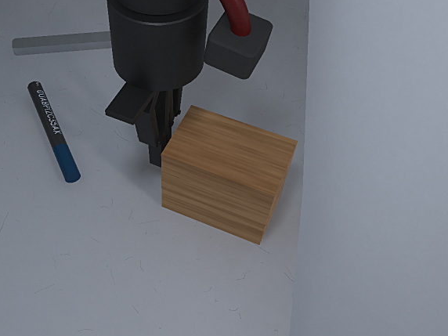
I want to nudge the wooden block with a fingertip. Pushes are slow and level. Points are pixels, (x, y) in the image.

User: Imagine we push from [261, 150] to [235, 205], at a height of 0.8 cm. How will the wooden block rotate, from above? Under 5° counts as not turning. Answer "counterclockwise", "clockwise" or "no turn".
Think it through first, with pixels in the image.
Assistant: In the image, it goes mostly down.
The center of mass is at [225, 175]. Projected to the push's height, it's at [222, 195].
The push's line passes right of the center of mass.
Pushing down, right of the center of mass, turns it clockwise.
Answer: clockwise
